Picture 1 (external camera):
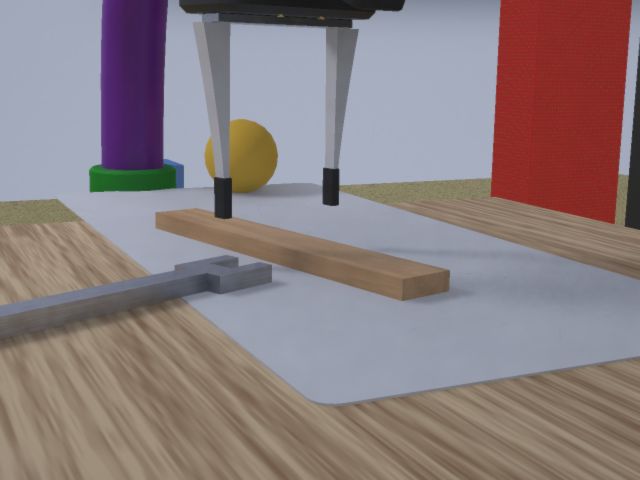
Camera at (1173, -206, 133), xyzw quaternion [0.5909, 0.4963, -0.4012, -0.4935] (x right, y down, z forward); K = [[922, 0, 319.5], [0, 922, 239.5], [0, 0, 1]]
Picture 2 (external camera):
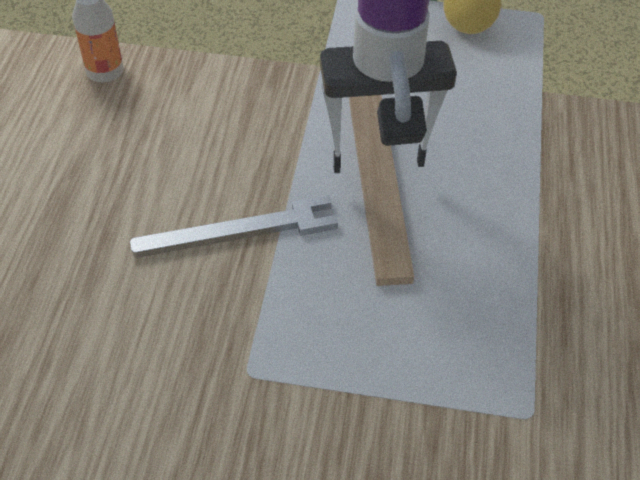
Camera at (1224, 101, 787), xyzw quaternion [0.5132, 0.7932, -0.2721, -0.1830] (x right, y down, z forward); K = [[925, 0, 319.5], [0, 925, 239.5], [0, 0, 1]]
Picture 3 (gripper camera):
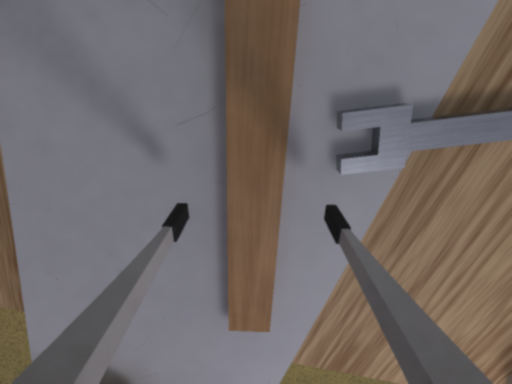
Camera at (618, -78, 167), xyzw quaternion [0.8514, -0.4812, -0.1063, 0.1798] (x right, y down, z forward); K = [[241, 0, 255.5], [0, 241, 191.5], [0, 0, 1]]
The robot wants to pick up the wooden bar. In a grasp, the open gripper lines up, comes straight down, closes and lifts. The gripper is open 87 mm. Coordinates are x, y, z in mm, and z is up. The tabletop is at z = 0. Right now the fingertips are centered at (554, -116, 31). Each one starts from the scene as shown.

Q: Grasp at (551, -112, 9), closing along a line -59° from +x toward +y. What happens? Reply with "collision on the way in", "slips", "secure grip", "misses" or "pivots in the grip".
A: secure grip

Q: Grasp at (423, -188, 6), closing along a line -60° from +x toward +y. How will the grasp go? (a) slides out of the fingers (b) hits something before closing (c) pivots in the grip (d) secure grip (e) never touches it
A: e

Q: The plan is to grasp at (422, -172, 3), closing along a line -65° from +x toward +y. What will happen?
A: A finger catches its edge, and pushes it aside.

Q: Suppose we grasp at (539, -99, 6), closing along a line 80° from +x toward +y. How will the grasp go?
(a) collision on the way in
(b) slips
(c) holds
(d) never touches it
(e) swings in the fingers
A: a

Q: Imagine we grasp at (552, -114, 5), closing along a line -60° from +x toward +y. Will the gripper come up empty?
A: No

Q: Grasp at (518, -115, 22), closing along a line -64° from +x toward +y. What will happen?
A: The fingers miss it, and close on air.

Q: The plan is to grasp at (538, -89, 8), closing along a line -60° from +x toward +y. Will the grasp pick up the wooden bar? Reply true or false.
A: false

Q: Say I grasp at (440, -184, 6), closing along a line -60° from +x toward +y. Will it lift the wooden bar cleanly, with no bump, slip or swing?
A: Yes
